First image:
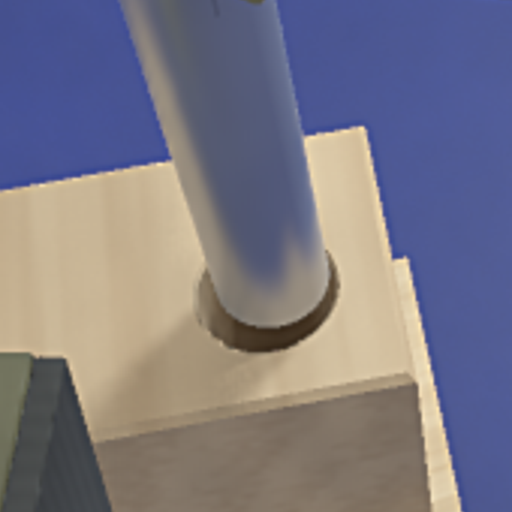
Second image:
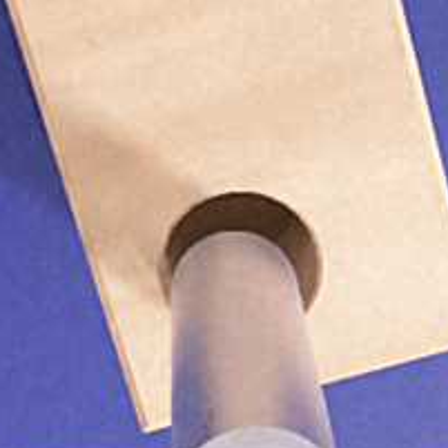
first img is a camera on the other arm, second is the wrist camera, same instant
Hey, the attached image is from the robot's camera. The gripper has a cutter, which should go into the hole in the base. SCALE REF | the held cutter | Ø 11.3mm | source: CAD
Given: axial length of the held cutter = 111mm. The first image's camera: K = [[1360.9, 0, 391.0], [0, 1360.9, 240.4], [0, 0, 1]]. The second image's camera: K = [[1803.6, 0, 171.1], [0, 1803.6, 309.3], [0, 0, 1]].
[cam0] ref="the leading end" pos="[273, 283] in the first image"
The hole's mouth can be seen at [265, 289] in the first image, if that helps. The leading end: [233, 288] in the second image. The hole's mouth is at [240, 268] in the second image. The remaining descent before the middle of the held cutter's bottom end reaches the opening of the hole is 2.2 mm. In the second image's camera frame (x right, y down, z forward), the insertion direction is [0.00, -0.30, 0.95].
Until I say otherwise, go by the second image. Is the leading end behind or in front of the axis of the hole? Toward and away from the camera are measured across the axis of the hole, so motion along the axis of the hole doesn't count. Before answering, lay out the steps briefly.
The second image: leading end at [233, 288], hole at [240, 268]
The first image: leading end at [273, 283], hole at [265, 289]
Let g be the gap along the axis, d the offset away from the second image's camera, and s the offset to the right in the second image
s ≈ -0.8 mm
In the second image it looks 1.7 mm out along the axis: 0.28 g + 0.96 d + 0.01 s = 1.7
In the first image it looks 0.3 mm out along the axis: 0.55 g - 0.22 d + 0.81 s = 0.3
Solving: g = 2.2 mm, d = 1.1 mm
Final answer: Behind
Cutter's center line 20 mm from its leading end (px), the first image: [241, 161]
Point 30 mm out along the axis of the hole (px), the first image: [212, 96]
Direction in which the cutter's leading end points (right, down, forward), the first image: [0.07, 0.56, 0.83]
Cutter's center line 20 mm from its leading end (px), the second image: [242, 361]
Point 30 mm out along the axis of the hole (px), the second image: [255, 379]
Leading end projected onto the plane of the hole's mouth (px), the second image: [233, 281]
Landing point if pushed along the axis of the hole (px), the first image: [277, 295]
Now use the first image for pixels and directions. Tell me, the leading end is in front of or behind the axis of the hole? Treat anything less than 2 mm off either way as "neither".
neither
